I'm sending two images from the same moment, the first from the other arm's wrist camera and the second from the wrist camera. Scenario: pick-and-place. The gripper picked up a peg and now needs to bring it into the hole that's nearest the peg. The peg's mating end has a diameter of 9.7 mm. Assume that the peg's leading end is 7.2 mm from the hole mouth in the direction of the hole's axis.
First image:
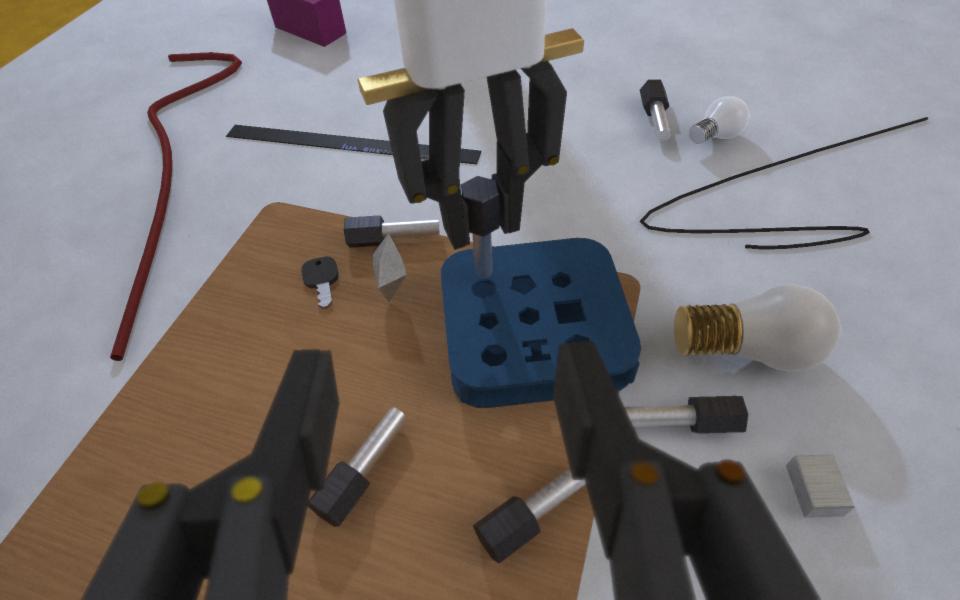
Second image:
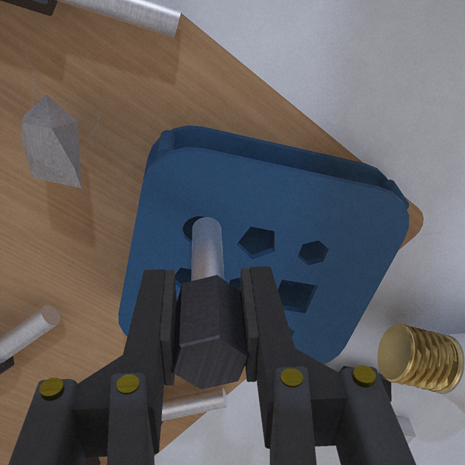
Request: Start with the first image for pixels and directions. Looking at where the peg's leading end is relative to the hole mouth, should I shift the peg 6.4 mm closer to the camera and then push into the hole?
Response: Yes. It's already straight, so go ahead.
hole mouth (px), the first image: (483, 288)
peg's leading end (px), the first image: (483, 270)
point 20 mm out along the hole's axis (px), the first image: (482, 263)
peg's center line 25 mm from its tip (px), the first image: (482, 238)
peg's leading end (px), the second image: (206, 229)
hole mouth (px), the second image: (199, 232)
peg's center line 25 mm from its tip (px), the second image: (207, 276)
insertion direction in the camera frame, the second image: [-0.06, -0.56, 0.82]
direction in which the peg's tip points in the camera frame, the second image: [-0.06, -0.56, 0.82]
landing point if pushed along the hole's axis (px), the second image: (206, 217)
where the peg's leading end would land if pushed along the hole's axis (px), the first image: (484, 279)
